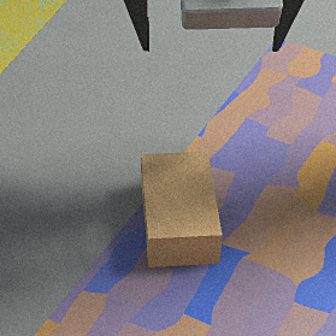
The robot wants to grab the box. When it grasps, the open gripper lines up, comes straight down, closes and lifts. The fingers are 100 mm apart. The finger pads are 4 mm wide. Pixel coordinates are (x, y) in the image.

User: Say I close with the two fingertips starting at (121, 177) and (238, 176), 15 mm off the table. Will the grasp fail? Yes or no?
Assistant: No
